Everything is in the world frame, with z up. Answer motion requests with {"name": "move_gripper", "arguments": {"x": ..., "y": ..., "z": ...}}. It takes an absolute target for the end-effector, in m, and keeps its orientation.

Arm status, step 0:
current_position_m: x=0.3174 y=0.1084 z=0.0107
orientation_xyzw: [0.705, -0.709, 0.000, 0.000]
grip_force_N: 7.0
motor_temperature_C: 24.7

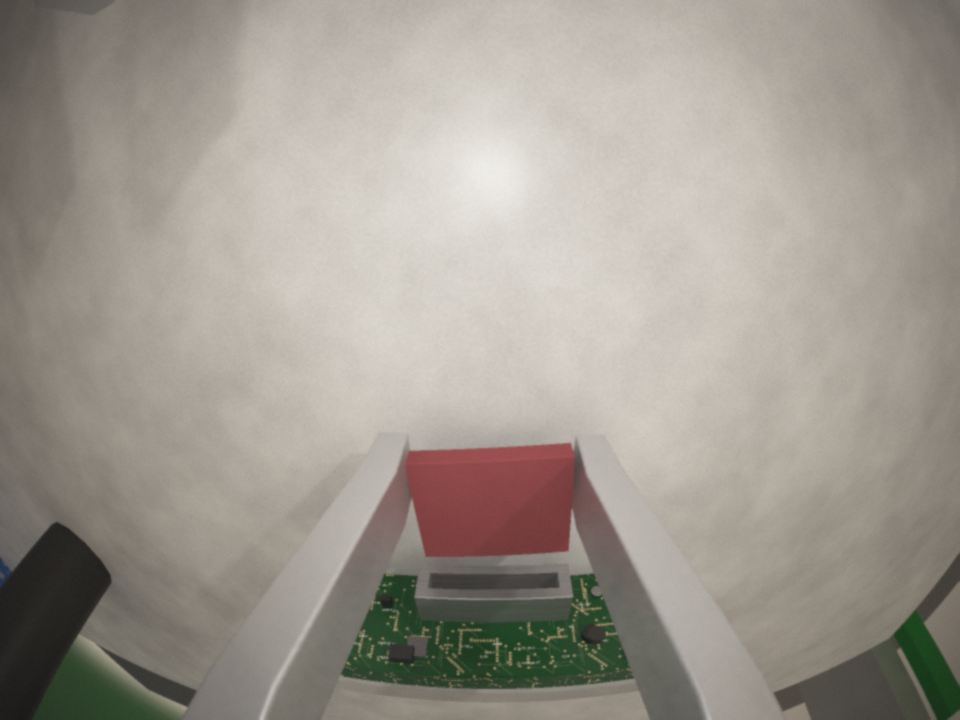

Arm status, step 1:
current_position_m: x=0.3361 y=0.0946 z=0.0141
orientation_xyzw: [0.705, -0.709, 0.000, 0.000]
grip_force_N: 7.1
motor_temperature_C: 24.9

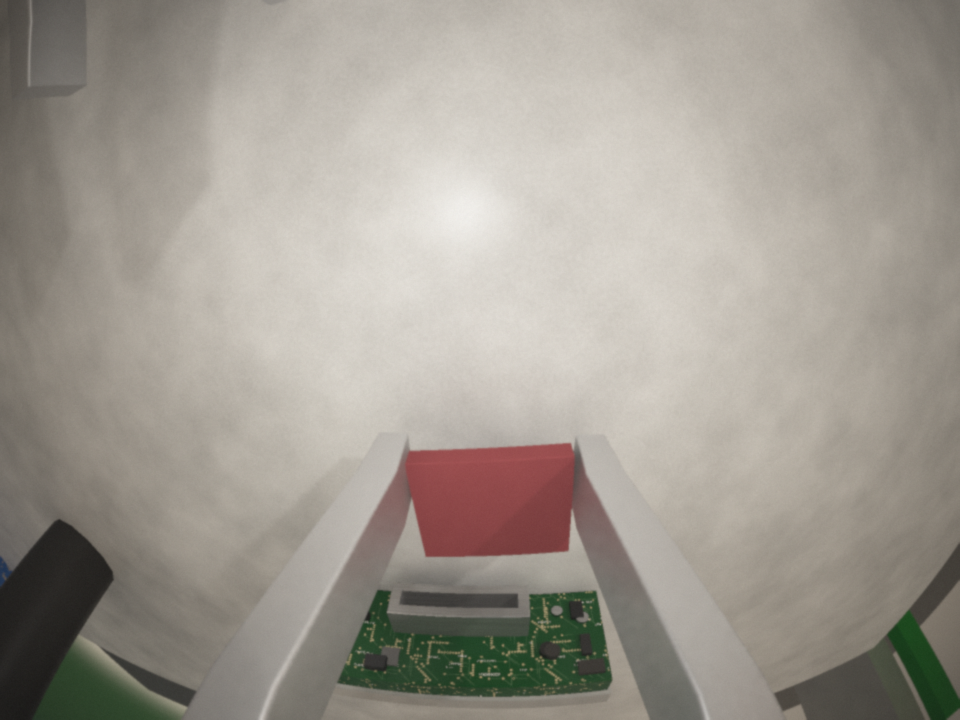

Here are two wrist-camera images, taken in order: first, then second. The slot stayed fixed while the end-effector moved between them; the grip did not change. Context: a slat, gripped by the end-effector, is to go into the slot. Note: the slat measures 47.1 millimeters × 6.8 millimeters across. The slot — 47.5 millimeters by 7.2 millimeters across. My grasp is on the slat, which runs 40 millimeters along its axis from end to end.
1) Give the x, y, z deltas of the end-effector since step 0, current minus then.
x=0.0187 y=-0.0138 z=0.0034

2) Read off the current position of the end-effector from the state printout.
x=0.3361 y=0.0946 z=0.0141
